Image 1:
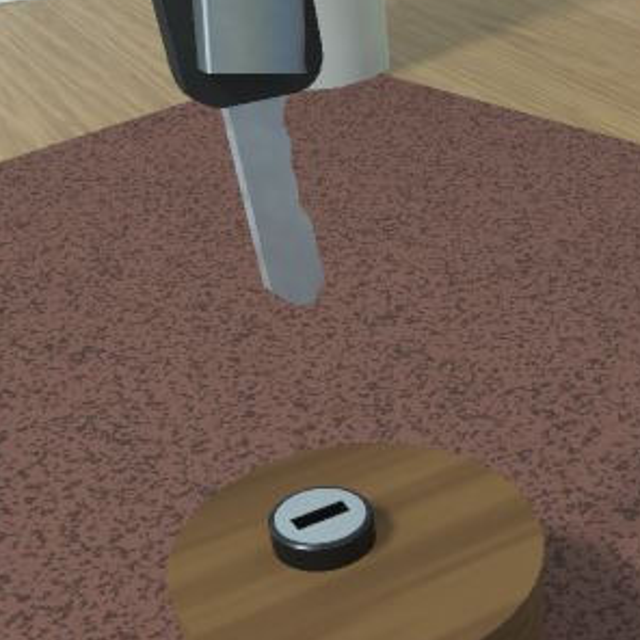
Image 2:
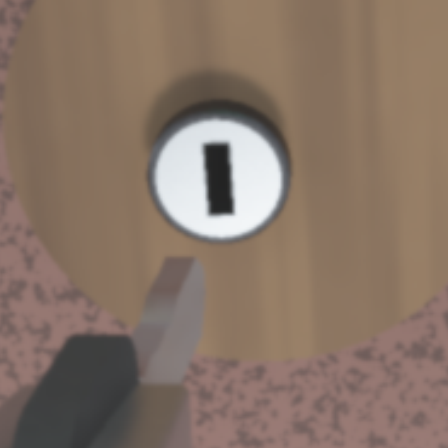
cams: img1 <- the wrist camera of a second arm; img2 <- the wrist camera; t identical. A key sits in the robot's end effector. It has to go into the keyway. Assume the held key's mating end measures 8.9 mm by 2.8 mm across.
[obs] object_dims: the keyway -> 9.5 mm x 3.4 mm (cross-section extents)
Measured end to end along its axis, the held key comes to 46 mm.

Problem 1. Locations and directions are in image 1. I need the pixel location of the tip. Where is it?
(301, 300)

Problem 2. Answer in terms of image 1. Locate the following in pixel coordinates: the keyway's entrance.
(320, 515)

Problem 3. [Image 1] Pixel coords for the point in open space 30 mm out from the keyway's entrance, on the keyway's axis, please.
(291, 351)

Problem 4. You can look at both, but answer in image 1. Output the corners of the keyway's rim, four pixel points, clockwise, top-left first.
(289, 520), (341, 500), (350, 510), (298, 530)

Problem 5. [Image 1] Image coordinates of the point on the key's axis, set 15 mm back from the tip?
(277, 193)

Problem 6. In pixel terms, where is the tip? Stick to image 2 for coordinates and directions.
(190, 279)

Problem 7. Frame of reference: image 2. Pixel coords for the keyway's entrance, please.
(218, 179)

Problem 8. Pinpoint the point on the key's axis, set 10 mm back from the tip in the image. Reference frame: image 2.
(167, 325)

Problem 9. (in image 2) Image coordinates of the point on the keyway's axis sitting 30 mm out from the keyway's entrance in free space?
(197, 276)

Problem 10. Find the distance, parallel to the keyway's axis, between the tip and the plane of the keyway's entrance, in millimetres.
37.3 mm

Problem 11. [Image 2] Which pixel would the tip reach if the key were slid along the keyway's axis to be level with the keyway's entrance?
(218, 157)

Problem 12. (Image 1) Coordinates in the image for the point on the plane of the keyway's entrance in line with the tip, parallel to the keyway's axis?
(335, 510)

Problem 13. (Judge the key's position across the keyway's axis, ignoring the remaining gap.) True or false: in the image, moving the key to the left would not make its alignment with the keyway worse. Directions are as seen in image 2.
False

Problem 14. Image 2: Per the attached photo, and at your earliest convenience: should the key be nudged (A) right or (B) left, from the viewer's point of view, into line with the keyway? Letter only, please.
A

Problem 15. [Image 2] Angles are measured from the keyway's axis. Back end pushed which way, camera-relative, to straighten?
Toward the camera.

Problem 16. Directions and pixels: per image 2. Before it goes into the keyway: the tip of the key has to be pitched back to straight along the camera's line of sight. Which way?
Away from the lens

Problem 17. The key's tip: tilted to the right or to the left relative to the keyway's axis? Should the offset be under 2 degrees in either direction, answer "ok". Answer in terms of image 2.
right

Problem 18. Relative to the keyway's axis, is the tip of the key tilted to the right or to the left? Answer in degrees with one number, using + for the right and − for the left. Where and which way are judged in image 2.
5.9

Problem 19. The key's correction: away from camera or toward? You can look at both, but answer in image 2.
Away from the camera.

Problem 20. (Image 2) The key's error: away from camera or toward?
Toward the camera.

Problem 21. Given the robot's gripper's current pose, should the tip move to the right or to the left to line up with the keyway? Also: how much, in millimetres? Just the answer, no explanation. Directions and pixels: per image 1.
2.6 mm left

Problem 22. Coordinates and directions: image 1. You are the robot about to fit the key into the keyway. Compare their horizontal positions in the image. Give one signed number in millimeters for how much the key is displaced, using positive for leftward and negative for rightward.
-2.6 mm
